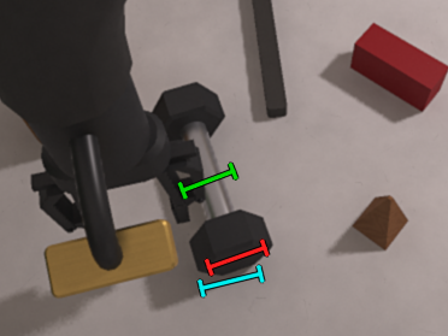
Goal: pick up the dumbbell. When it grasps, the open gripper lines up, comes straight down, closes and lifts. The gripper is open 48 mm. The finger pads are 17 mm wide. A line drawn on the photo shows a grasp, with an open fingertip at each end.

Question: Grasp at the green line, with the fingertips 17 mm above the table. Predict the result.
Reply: It's held firmly, and lifts cleanly.
